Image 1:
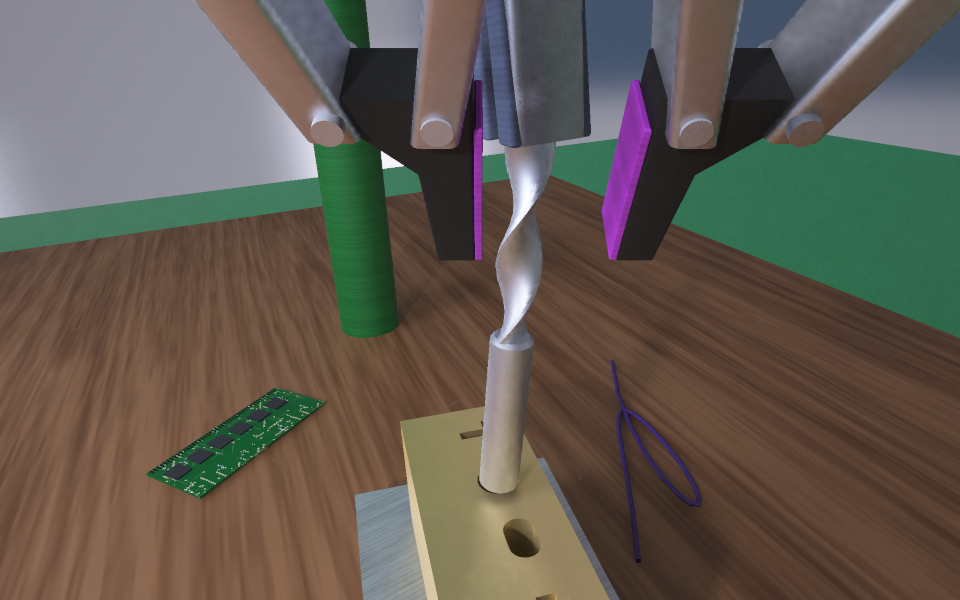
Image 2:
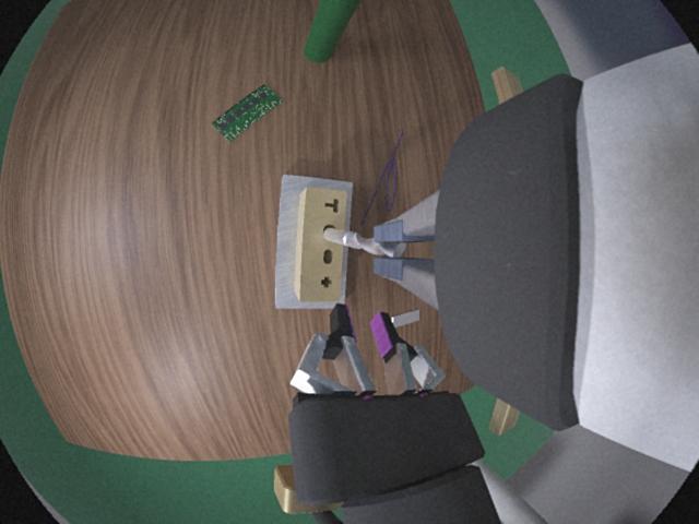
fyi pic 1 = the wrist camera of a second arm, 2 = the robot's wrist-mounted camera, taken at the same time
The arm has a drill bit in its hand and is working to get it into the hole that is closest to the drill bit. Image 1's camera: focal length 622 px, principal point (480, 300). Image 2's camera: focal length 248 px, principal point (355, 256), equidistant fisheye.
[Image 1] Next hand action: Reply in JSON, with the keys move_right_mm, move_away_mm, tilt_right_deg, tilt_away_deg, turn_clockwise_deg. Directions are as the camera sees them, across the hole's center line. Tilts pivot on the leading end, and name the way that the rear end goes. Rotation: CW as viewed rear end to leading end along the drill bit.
{"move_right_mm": -0.1, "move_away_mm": 3.4, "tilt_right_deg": -6, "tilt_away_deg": 2, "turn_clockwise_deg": 0}
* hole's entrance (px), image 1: (498, 479)
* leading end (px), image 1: (498, 482)
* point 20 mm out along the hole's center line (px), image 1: (495, 429)
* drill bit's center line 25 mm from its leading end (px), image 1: (504, 420)
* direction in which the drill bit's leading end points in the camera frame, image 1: [-0.06, 0.89, 0.44]
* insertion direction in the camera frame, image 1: [0.05, 0.91, 0.41]
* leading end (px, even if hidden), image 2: (329, 234)
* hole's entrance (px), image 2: (329, 230)
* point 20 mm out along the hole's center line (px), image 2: (334, 230)
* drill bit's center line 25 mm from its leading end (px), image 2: (338, 236)
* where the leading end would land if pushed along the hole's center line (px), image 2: (328, 234)
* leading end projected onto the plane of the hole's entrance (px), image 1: (498, 485)
